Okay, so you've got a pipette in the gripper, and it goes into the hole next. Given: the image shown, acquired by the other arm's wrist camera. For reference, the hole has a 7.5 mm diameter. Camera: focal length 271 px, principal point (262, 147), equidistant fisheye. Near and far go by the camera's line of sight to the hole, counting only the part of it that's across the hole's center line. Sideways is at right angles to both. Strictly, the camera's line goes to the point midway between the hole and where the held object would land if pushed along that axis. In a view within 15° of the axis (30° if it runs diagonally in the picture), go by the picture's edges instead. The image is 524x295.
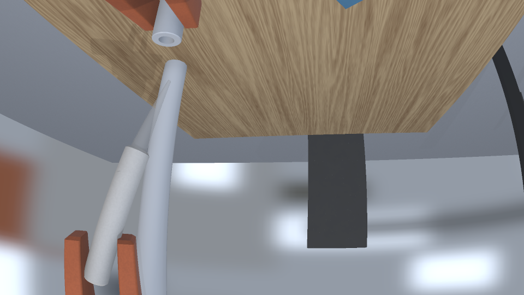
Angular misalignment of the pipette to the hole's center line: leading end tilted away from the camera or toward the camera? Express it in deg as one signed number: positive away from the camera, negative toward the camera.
5
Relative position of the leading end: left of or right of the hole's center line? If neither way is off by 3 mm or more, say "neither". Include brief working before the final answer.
Leading end at (169, 80), hole at (166, 40)
Gap along the axis ≈ 19.5 mm
Pushed straight in, it lands at (175, 42)
Its miss has a component of 9.2 px right
Scale that way ≈ 2.1 px/mm
Offset = 9.2 / 2.1 = 4.4 mm
Answer: right
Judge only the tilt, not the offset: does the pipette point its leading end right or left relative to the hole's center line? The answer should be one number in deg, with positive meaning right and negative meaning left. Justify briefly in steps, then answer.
Leading end at (169, 80)
50 mm back along its center line: (123, 187)
If it were straight, that would be at (160, 195)
The difference has a component of 36.4 px left
At about 2.37 px/mm, that's 36.4 / 2.37 = 15.4 mm
Its tail end leans asin(15.4 / 50) = 18° that way, so its leading end points right
Answer: 18
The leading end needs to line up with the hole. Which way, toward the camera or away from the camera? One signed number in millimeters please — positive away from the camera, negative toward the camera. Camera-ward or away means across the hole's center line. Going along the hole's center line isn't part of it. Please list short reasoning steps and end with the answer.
Leading end at (169, 80), hole at (166, 40)
Gap along the axis ≈ 19.5 mm
Pushed straight in, it lands at (175, 42)
Its miss has a component of 1.0 px away from the camera
Scale that way ≈ 0.98 px/mm
Offset = 1.0 / 0.98 = 1.0 mm
Answer: -1.0
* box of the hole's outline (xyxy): [158, 36, 174, 43]
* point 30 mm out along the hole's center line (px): (157, 101)
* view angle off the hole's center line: 62°
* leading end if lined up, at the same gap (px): (160, 78)
